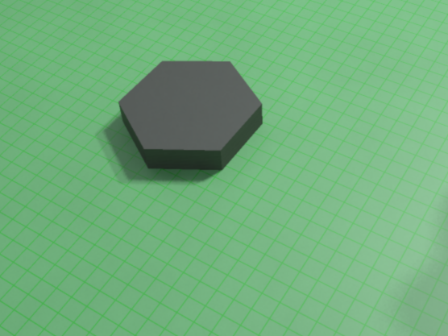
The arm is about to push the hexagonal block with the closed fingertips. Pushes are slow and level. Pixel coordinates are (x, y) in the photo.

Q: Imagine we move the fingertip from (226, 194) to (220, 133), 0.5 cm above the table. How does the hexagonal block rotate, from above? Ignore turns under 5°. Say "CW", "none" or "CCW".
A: CCW
